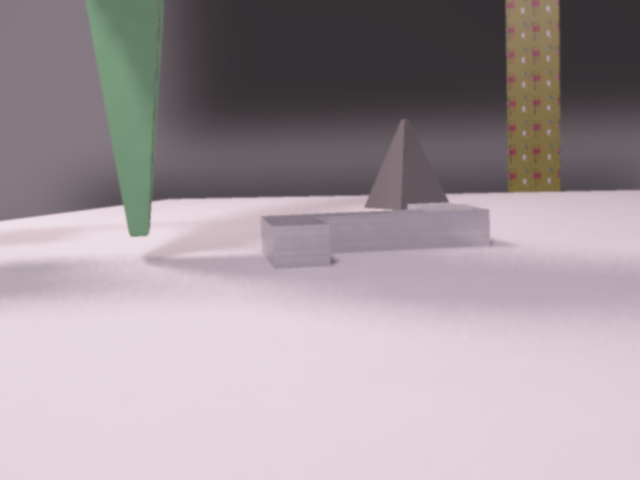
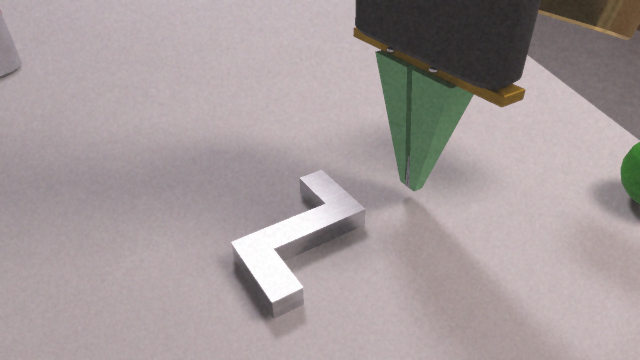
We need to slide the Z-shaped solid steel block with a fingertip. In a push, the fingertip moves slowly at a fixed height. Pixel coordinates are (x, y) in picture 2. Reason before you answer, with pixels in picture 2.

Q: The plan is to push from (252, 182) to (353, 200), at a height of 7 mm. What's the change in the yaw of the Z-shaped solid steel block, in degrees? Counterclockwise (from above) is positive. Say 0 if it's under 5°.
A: Center of mass: (301, 233)
Looking along the push, its line passes 38 mm left of the center of mass.
Pushing on the left turns it clockwise.
Answer: -30
